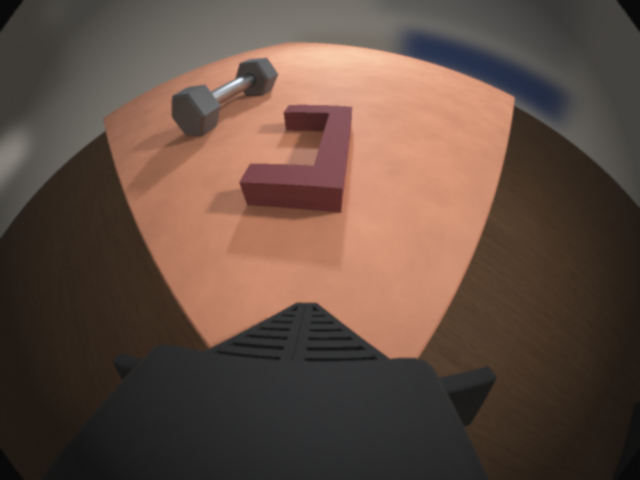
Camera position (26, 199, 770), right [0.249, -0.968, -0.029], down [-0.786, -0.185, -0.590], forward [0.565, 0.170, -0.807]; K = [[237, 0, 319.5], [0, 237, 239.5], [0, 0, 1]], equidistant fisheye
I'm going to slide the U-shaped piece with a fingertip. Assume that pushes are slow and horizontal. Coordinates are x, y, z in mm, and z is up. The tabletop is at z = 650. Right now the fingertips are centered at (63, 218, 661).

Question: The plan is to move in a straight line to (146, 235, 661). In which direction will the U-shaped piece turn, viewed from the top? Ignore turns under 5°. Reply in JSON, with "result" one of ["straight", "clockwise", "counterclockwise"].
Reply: {"result": "straight"}
